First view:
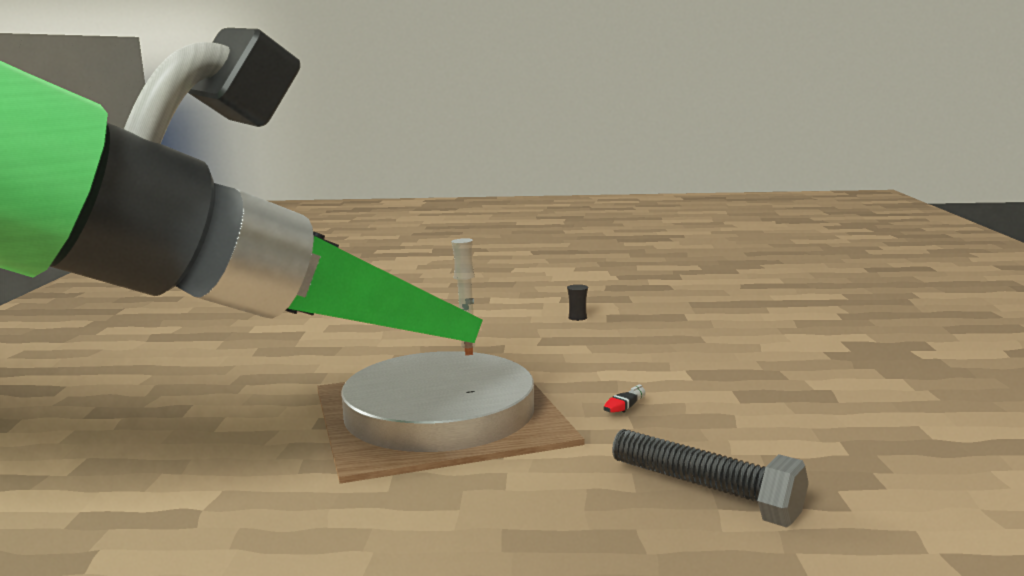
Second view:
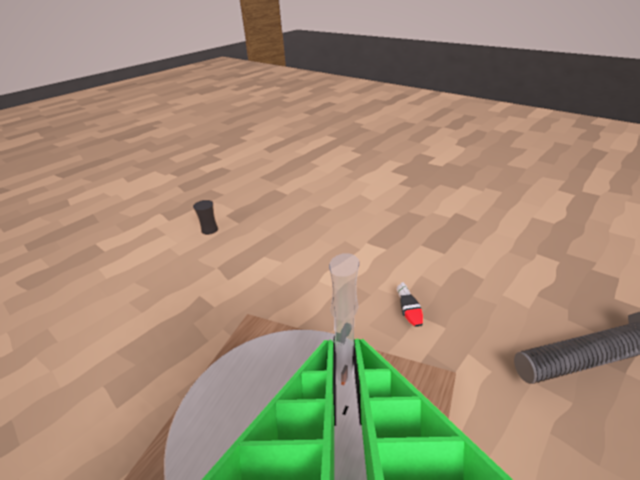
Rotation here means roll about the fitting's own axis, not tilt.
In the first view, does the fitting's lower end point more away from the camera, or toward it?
Away
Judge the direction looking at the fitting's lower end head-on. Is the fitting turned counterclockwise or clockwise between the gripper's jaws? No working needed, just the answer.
Counterclockwise
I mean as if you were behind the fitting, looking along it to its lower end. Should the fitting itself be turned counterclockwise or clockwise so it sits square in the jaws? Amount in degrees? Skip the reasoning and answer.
24 degrees counterclockwise
